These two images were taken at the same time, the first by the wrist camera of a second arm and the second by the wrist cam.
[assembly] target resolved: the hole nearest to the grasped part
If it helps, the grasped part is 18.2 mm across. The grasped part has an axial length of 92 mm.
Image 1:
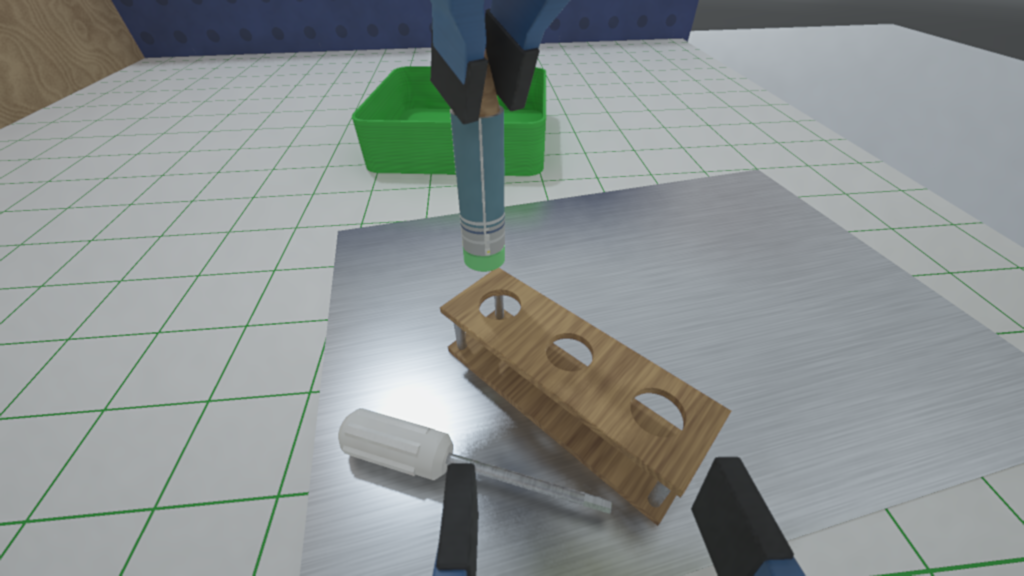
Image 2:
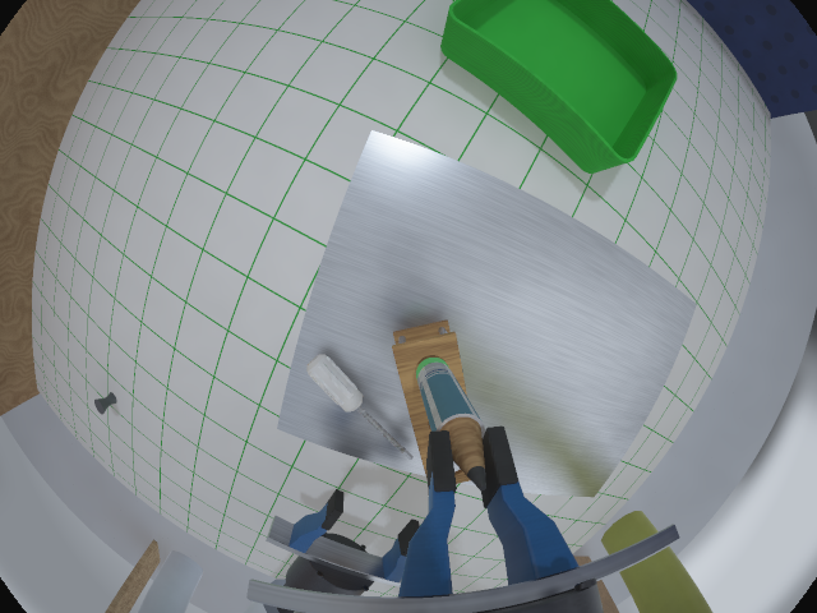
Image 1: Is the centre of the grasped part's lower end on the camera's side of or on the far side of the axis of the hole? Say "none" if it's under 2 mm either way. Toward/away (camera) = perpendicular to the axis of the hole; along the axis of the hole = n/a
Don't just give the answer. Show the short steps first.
Image 1: leading end at (484, 260), hole at (499, 304)
Image 2: leading end at (432, 372), hole at (431, 370)
Let g be the gap along the axis, d the offset away from image 1's camera, and s the offset to the right in image 1
s ≈ -5.7 mm
In image 1 it looks 19.5 mm out along the axis: 0.69 g + 0.72 d + 0.02 s = 19.5
In image 2 it looks 1.4 mm out along the axis: 0.41 g - 0.65 d + 0.64 s = 1.4
Solving: g = 22.0 mm, d = 6.1 mm
Answer: far side
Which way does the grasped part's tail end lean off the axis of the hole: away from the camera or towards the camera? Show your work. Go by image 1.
If it were straight, the grasped part would be seen about 50° from end-on
It's seen about 54° from end-on
Its tail end leans 54 - 50 = 4° away from the camera, so its leading end points towards the camera
Answer: away
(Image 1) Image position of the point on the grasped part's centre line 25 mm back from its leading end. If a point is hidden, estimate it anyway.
(482, 210)
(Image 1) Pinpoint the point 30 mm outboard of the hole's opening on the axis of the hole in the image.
(497, 254)
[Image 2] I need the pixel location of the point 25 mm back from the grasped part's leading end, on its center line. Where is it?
(440, 391)
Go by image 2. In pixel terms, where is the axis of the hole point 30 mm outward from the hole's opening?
(437, 392)
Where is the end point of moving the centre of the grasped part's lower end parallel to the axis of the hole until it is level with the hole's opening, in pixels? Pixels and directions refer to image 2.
(428, 358)
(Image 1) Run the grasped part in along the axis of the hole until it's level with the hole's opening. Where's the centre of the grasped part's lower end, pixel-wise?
(487, 295)
